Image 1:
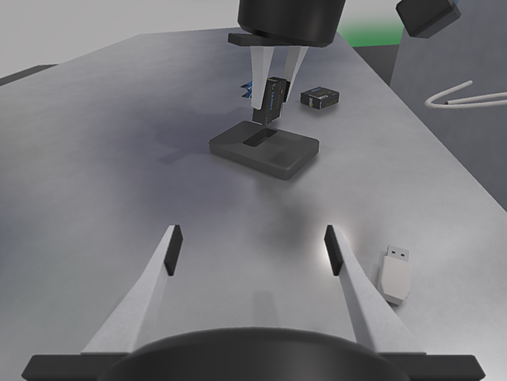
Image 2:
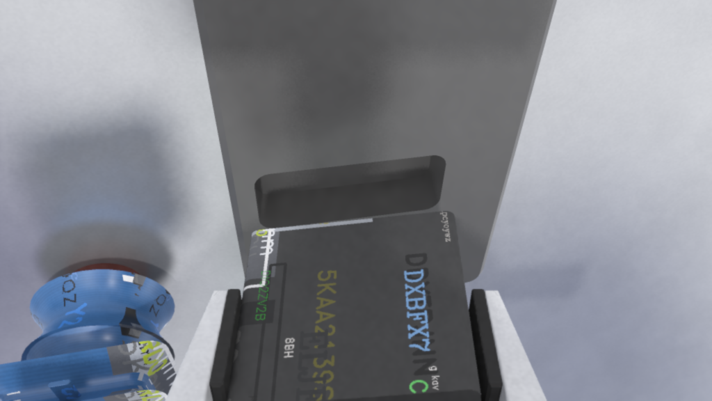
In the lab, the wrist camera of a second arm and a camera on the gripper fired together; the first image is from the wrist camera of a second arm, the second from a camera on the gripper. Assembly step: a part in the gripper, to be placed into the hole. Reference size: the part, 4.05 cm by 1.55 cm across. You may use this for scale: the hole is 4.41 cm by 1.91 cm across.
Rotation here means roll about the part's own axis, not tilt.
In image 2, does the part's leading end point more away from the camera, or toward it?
Away
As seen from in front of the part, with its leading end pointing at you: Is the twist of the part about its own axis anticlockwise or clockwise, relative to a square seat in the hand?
Clockwise
